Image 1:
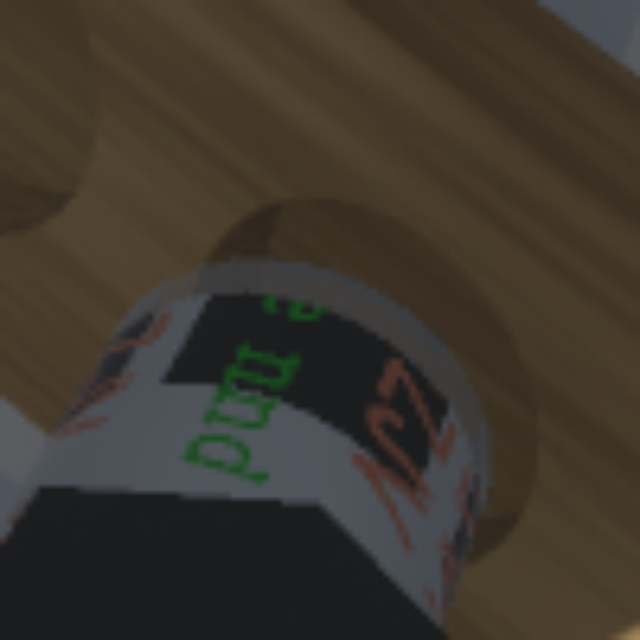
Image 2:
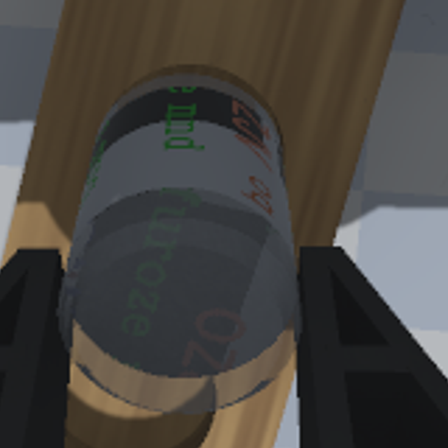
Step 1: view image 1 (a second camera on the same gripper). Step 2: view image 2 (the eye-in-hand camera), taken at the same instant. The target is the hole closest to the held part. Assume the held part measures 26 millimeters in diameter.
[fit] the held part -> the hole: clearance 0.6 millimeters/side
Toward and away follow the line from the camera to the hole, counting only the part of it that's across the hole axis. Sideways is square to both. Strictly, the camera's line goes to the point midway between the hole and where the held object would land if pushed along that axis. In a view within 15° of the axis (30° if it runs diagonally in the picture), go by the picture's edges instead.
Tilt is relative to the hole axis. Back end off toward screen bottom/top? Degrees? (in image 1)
Toward screen bottom, 17°

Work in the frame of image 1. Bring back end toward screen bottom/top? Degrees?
Toward screen top, 17°

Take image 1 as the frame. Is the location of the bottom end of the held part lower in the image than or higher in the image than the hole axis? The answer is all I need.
Higher

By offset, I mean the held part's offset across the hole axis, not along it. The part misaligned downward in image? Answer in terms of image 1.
No

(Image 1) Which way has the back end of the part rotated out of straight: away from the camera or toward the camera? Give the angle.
Toward the camera, 10°
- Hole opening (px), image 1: (355, 392)
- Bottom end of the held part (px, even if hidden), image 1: (297, 418)
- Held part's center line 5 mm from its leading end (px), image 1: (276, 462)
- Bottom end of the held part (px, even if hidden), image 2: (187, 153)
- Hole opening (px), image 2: (190, 157)
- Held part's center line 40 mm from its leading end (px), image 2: (178, 331)
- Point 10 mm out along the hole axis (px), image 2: (190, 168)
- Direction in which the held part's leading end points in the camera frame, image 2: [0.04, -0.48, 0.88]
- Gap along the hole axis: 5 mm
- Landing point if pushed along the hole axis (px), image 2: (188, 148)
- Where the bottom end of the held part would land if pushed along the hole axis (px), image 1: (338, 387)

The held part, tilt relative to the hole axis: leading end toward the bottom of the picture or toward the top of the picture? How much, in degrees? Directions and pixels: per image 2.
Up, 20°

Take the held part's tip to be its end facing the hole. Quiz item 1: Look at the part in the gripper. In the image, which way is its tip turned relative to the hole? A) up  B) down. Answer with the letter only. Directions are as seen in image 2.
A
